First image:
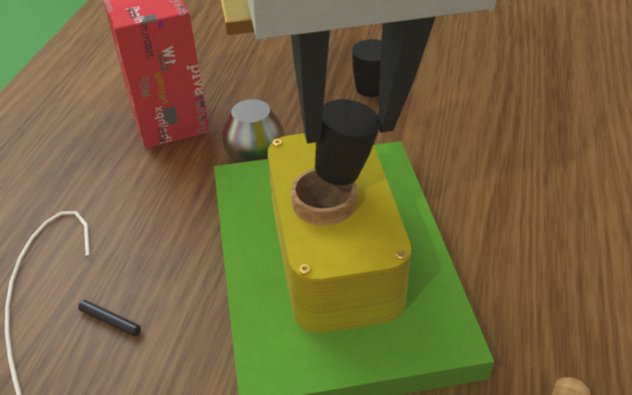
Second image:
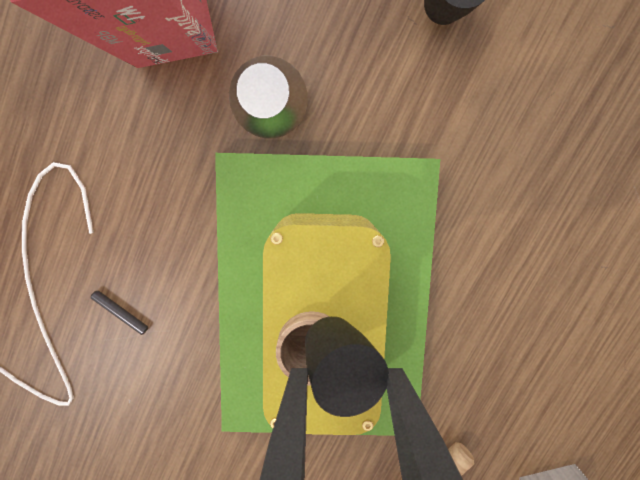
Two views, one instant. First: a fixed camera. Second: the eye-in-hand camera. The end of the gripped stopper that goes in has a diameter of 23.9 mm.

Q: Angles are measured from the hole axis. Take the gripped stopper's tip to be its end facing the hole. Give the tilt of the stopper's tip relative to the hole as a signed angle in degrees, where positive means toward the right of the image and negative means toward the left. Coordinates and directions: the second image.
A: -12°

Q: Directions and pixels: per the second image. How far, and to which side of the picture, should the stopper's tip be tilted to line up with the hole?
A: 12° to the right

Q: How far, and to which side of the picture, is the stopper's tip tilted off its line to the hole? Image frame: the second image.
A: 12° to the left

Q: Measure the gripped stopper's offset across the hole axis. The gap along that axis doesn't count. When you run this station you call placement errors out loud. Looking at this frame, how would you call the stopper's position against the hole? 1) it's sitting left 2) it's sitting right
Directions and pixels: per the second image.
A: 2

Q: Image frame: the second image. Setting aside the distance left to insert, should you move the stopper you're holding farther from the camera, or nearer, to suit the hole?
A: Farther

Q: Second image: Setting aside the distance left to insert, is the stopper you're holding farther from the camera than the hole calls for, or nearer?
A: Nearer

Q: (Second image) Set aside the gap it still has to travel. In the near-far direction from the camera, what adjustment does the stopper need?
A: Move it farther from the camera.
